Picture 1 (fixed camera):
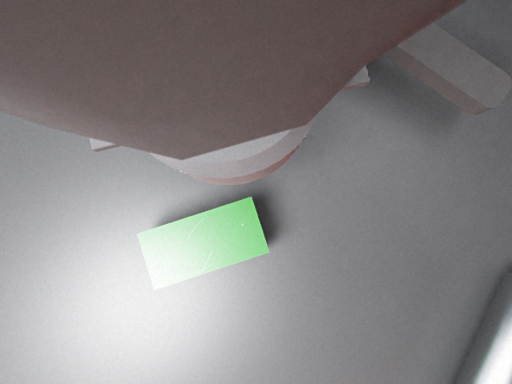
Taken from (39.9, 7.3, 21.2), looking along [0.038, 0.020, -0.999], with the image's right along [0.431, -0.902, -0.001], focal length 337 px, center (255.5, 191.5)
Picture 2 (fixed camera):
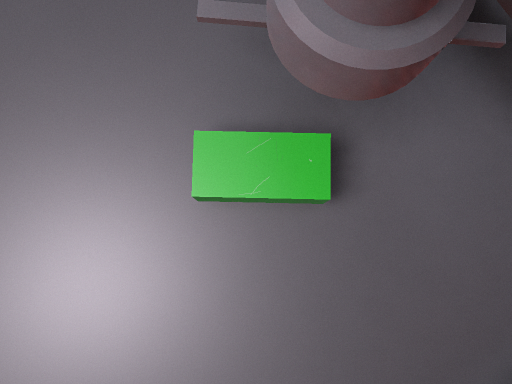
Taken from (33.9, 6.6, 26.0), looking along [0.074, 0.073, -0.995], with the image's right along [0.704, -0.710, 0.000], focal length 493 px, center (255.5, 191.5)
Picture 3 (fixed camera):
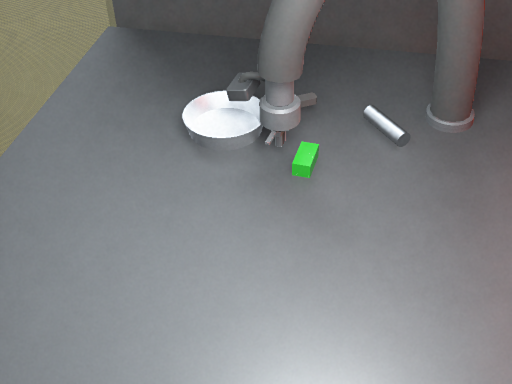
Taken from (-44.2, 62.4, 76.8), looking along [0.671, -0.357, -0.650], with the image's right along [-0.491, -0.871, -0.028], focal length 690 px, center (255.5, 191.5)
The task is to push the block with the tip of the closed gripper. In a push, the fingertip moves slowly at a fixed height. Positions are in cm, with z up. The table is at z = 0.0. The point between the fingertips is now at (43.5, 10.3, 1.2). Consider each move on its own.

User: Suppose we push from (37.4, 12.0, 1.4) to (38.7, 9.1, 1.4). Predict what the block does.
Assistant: It slides, and turns clockwise by about 10° (seen from above).

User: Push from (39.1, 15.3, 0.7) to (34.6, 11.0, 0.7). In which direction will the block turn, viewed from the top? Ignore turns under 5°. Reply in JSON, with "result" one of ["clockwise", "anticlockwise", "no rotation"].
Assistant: {"result": "anticlockwise"}

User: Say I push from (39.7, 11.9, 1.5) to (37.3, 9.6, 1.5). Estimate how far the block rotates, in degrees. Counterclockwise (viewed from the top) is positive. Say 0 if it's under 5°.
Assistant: 0

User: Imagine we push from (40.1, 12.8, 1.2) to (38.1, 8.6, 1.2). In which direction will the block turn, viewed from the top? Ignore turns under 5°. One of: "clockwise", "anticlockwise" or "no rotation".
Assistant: clockwise

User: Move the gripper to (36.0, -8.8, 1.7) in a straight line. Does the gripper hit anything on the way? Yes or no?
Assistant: Yes

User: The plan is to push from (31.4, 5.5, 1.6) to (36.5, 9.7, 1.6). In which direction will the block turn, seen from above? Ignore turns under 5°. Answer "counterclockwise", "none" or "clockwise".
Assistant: clockwise
